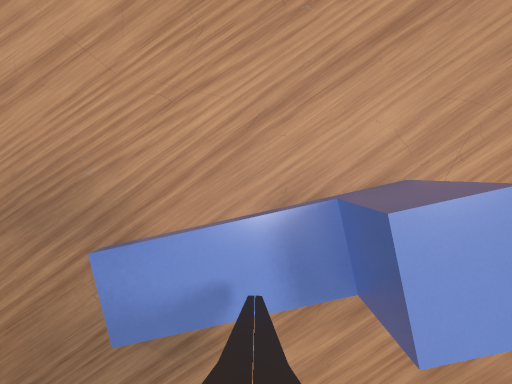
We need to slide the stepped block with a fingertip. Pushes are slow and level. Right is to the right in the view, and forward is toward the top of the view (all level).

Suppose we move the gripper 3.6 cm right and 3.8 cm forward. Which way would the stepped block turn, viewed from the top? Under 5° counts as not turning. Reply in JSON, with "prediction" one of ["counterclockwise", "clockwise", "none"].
{"prediction": "clockwise"}

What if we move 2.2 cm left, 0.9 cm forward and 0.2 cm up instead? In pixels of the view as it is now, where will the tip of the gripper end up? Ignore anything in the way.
(187, 281)
